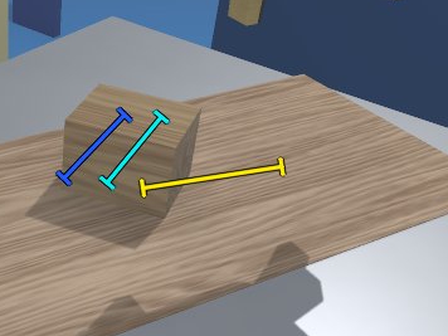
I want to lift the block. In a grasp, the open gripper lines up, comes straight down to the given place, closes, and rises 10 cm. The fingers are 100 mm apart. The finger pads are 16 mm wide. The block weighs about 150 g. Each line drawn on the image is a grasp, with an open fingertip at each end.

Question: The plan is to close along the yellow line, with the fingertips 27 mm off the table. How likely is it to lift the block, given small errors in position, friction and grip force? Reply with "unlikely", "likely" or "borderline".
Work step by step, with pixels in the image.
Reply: Open fingertips: (142, 188) and (281, 166)
Way in: clear.
The fingers overlap it by 27 mm from their tips.
They only catch its edge, so the first finger pushes it aside.
Answer: unlikely
